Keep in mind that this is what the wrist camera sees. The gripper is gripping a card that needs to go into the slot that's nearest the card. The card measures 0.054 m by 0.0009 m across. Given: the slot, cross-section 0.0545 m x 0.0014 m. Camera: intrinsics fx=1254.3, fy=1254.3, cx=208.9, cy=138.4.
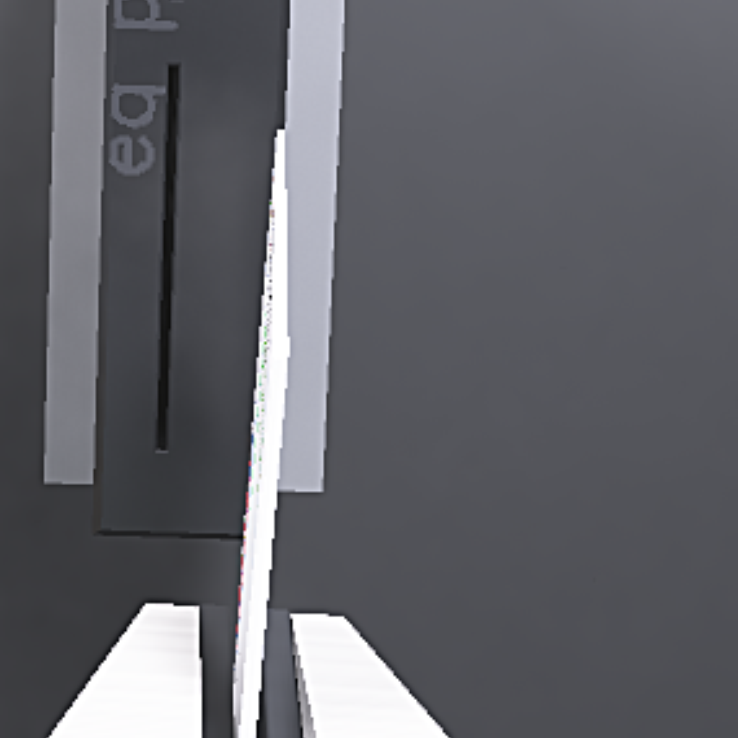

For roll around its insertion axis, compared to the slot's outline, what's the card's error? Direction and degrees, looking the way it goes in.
Clockwise 2°

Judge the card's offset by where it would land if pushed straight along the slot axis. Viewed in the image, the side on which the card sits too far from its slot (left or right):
Right

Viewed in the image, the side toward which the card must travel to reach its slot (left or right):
Left

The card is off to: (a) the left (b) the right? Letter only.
b

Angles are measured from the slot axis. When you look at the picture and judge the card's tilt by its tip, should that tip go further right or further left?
The tip should go further left.

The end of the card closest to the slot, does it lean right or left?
It leans right.

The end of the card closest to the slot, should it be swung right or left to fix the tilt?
It should be swung left.

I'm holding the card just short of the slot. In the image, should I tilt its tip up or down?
Down

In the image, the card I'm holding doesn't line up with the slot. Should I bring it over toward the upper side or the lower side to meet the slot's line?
upper
